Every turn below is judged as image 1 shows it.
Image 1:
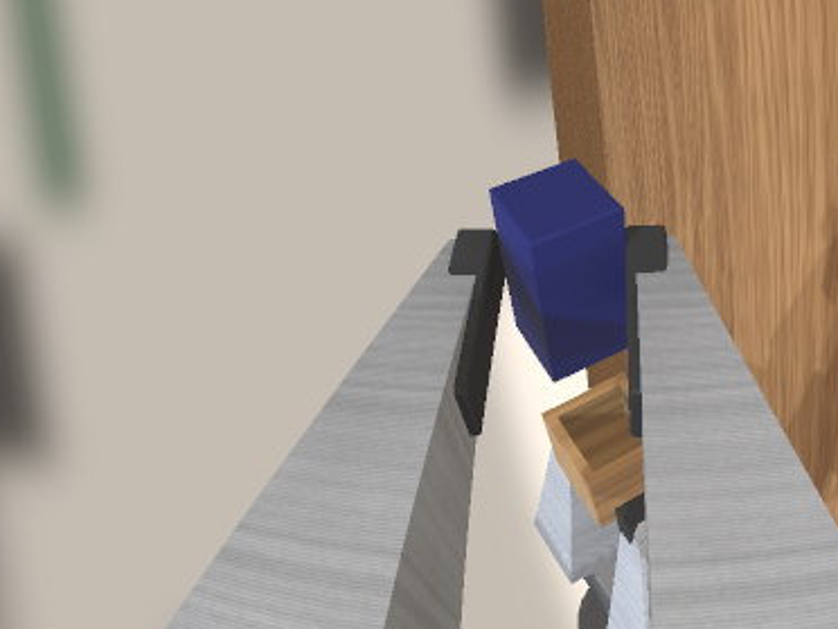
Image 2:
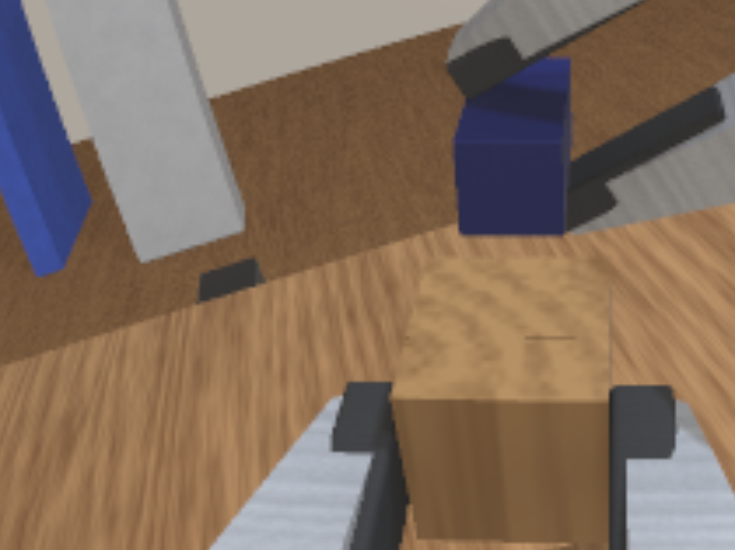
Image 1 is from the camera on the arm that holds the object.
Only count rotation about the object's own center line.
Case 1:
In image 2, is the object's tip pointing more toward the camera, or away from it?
toward
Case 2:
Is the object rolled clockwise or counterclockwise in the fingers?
counterclockwise
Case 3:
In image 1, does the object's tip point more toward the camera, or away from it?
away
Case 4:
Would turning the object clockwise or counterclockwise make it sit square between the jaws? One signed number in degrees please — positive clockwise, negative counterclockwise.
31
